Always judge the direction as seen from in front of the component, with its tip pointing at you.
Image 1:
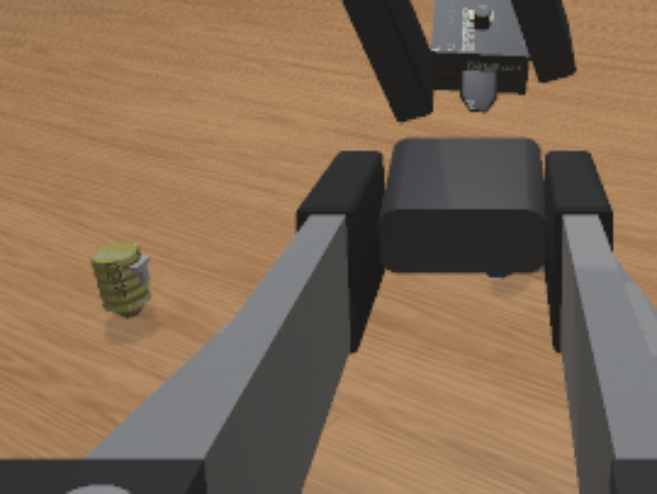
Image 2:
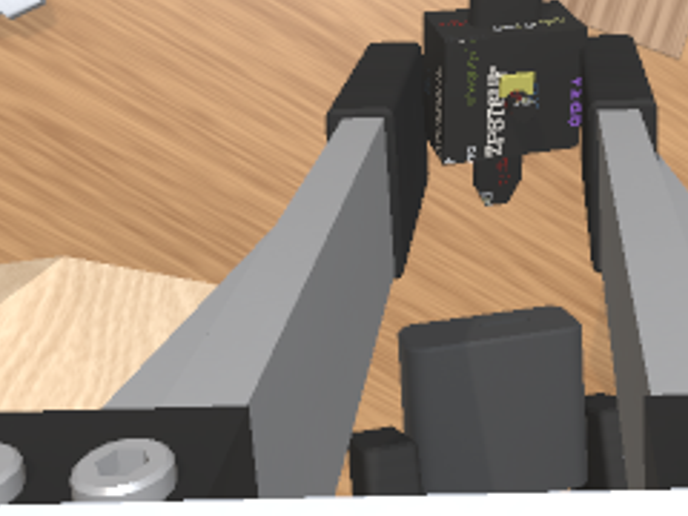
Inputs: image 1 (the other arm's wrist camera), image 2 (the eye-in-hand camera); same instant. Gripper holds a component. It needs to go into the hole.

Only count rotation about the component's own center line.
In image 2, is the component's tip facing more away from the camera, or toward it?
away
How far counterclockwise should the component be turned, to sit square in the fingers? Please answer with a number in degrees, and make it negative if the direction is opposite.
20.7
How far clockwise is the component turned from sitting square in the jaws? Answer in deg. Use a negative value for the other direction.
20.7
